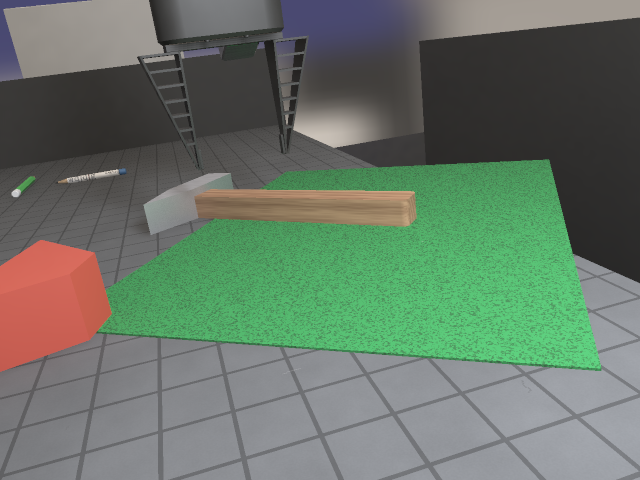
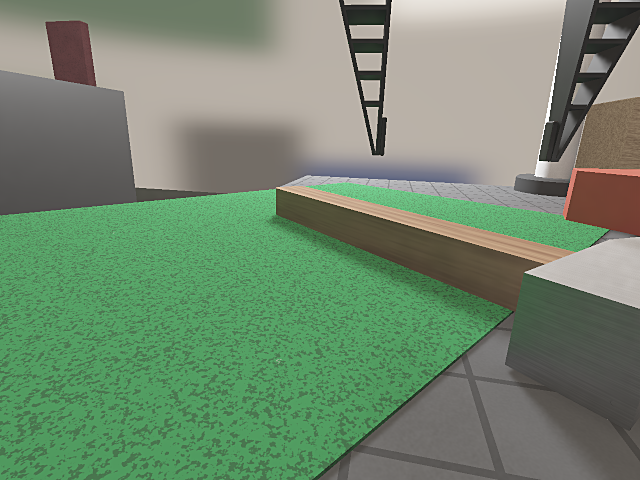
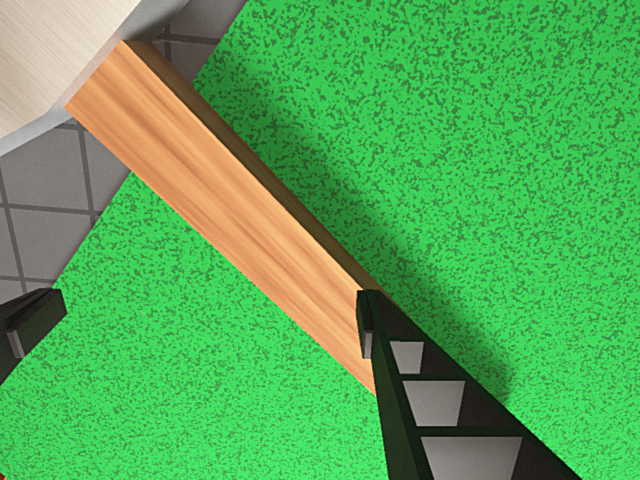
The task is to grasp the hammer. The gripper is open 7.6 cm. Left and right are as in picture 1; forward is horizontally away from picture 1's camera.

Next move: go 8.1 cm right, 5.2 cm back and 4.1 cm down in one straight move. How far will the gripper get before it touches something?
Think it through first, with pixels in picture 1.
Path of the gripper's tip: (243, 161) to (336, 208)
Height above the table: 5.7 cm to 1.6 cm
After 8.8 cm, a finger hits the hammer at (359, 190).
Answer: About 8.8 cm
